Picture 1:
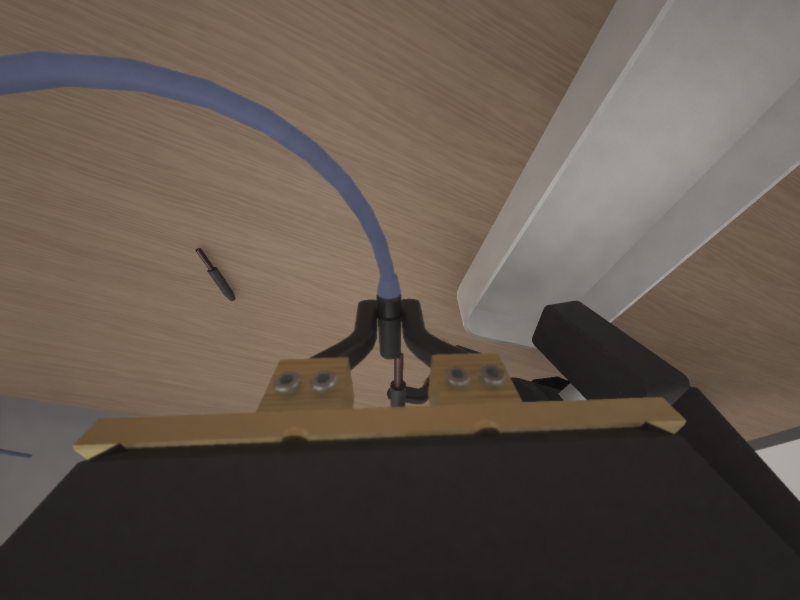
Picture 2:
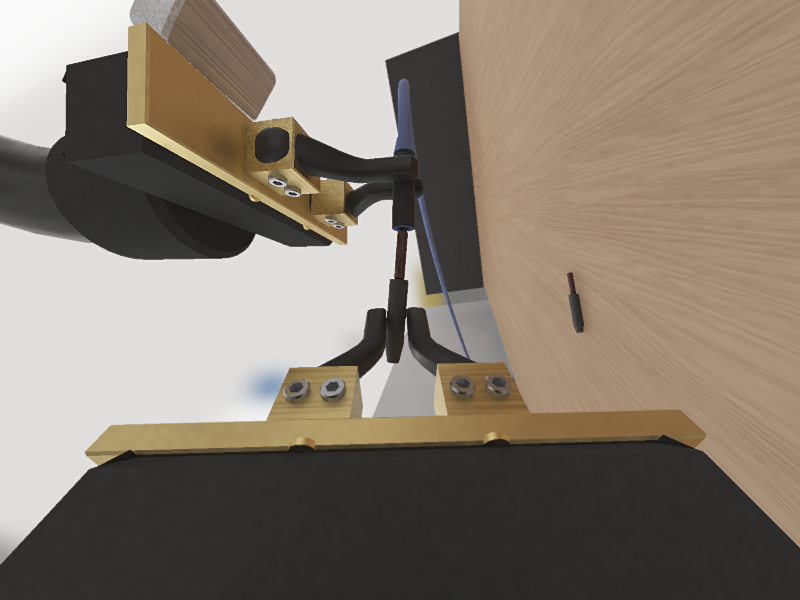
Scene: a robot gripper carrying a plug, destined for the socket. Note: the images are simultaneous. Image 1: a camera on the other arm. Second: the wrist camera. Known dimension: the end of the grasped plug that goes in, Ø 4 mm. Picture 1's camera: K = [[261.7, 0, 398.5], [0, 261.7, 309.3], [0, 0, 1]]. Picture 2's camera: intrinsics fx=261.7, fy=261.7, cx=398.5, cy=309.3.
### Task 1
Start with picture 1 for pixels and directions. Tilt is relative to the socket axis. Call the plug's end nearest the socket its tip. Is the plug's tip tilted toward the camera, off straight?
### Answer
No.

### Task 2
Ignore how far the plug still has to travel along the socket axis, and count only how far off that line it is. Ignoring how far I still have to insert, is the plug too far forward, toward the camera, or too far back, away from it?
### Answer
It's too far back.

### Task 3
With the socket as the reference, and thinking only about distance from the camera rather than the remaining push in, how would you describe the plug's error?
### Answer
Further from the camera than the target

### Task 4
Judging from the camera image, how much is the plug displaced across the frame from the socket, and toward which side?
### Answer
3.4 mm toward the right

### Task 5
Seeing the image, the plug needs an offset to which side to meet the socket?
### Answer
The left

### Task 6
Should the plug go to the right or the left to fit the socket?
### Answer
It should go to the left.
